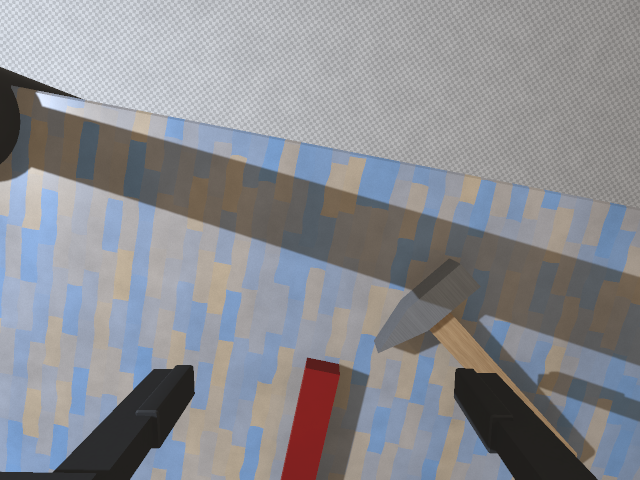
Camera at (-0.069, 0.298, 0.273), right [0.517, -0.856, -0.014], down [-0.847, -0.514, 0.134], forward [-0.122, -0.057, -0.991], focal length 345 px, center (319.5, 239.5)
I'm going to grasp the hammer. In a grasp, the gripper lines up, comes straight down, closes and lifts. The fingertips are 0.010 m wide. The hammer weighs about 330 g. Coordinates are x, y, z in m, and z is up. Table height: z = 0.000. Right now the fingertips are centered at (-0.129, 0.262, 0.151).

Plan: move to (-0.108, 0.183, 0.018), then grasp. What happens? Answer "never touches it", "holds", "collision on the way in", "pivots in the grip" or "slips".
holds

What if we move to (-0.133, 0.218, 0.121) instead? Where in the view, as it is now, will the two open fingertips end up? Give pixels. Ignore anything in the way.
(296, 397) and (504, 400)

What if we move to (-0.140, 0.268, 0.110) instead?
(204, 347) and (401, 349)
